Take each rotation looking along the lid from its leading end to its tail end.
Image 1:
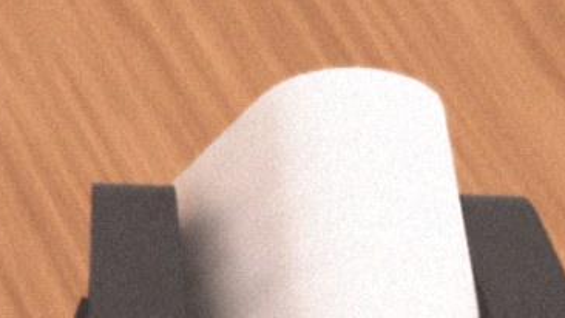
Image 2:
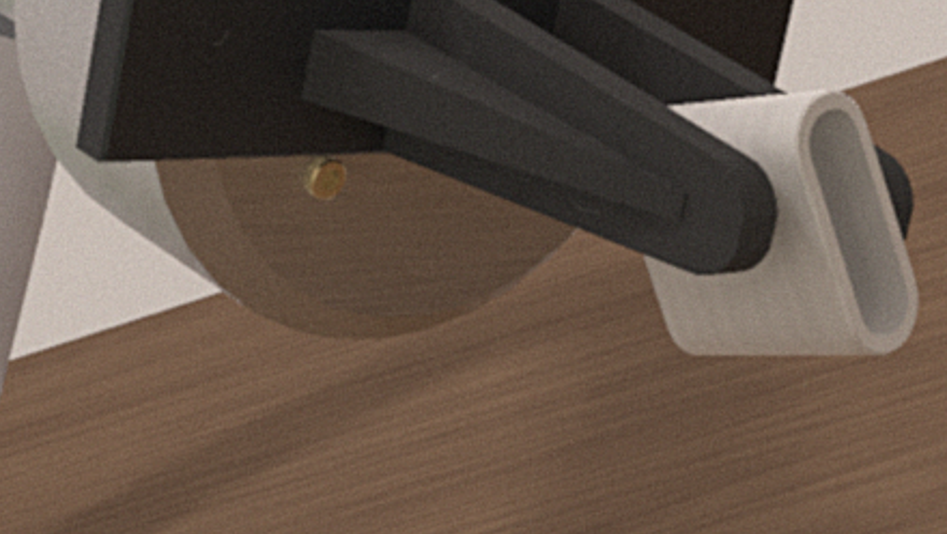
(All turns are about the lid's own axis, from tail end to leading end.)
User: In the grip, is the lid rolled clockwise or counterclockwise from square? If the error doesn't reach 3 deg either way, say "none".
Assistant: counterclockwise

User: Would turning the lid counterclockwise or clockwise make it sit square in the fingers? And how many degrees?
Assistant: clockwise, 21 deg

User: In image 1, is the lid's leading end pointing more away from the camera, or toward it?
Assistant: away
